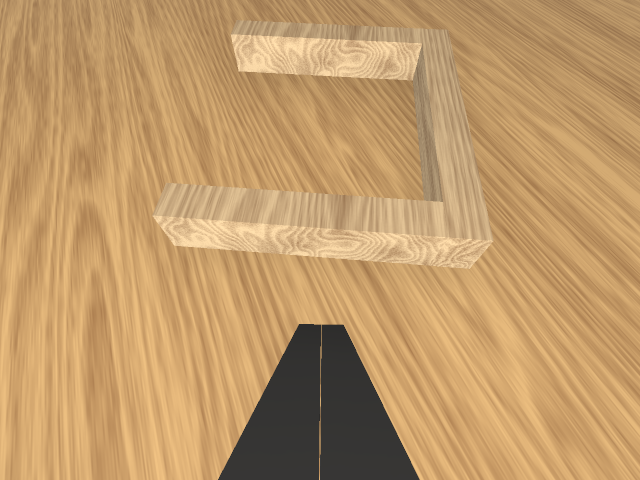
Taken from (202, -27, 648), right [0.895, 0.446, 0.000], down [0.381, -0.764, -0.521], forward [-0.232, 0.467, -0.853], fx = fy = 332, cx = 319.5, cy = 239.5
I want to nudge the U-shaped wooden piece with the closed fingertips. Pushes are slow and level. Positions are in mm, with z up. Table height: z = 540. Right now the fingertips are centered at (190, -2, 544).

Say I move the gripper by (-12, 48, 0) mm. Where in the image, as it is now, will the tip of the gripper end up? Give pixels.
(349, 211)

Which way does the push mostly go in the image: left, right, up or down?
up

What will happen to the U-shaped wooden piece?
It slides along with almost no turn.
